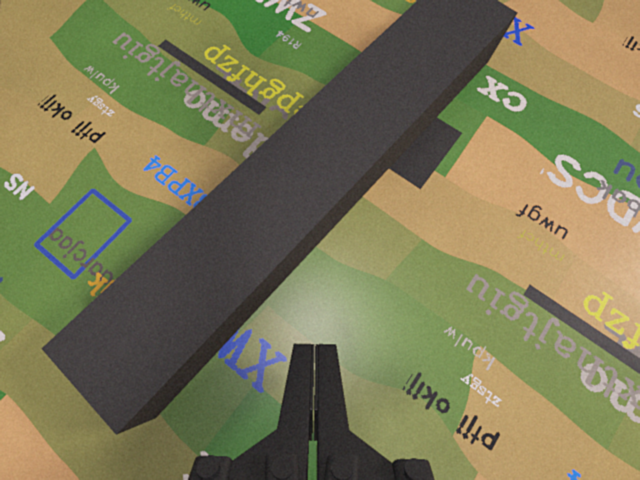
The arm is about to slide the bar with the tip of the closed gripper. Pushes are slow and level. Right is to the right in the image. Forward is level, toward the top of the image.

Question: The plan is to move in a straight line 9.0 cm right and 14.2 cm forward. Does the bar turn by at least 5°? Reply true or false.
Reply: false

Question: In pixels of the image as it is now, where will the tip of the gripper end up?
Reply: (524, 11)
